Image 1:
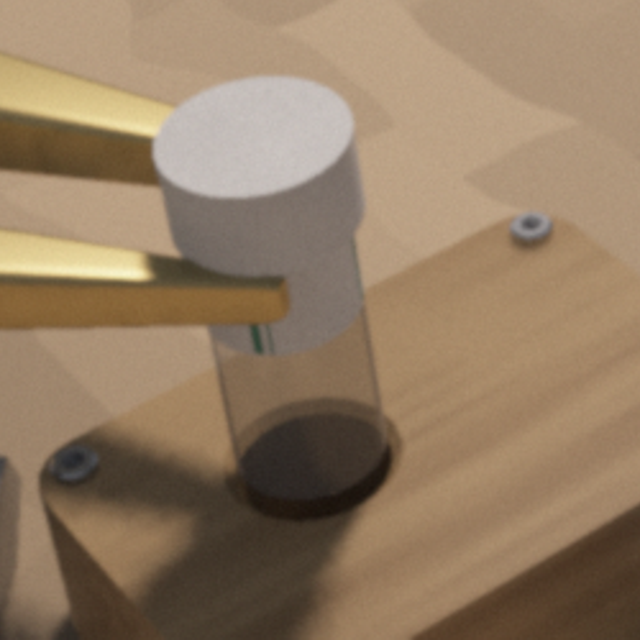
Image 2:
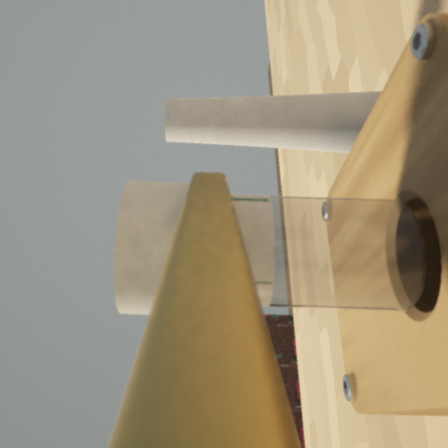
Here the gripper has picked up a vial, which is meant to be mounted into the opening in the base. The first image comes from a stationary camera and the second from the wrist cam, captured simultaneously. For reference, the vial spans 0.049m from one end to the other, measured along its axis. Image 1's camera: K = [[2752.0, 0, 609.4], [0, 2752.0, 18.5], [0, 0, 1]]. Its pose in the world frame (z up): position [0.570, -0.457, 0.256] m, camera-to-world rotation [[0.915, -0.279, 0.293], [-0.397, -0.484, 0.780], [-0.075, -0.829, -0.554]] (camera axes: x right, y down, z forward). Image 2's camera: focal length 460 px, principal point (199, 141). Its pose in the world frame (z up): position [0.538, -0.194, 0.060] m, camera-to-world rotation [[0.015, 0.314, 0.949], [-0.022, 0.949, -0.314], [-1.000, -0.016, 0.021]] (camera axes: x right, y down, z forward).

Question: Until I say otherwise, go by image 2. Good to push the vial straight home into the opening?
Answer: Yes. It's lined up and straight, so guide it straight in.
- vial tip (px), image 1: (311, 450)
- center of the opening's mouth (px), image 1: (313, 457)
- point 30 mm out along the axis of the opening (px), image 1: (278, 270)
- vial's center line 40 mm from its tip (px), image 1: (264, 197)
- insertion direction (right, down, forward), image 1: [0.08, 0.83, 0.55]
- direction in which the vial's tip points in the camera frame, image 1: [0.08, 0.82, 0.56]
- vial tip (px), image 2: (403, 253)
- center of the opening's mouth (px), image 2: (409, 253)
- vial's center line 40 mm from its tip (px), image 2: (177, 246)
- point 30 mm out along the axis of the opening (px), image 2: (239, 249)
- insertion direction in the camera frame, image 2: [1.00, 0.02, -0.02]
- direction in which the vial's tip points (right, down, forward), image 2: [1.00, 0.03, -0.02]
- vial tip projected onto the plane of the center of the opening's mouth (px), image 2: (409, 254)
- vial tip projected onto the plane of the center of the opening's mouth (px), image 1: (312, 457)
